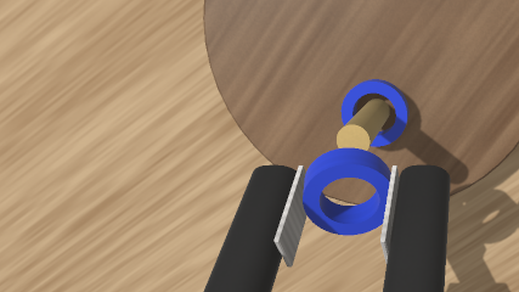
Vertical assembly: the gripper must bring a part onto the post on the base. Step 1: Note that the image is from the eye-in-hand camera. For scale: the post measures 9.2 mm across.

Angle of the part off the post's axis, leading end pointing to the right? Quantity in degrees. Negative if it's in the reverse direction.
-9
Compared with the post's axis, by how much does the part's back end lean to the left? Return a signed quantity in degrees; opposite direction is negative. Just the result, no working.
-9
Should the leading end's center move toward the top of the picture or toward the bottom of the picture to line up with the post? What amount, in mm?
up, 10.6 mm
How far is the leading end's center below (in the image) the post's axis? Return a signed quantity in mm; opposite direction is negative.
10.6
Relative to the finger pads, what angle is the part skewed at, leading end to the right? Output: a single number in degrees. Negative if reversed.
-13
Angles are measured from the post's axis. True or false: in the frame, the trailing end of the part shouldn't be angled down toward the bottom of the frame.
True
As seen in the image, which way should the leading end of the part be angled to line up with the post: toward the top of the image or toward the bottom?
bottom
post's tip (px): (353, 140)
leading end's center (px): (349, 183)
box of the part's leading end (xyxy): [304, 147, 392, 216]
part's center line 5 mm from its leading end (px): (349, 194)
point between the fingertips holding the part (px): (352, 179)
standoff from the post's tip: 6.1 mm
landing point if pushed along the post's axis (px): (353, 177)
